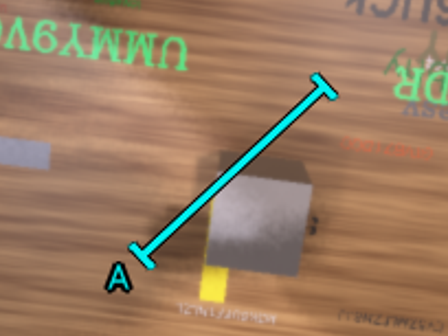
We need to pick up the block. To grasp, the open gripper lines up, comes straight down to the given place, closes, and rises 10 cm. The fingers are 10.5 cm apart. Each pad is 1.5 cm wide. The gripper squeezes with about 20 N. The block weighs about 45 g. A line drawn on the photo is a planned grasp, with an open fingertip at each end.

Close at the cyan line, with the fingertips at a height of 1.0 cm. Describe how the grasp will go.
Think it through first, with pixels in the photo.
Open fingertips: [141, 256] and [324, 86]
Way in: clear.
The fingers overlap it by 2.8 cm from their tips.
They meet a corner or a slope.
That's too steep for friction to hold.
Answer: It slips out as the fingers close.
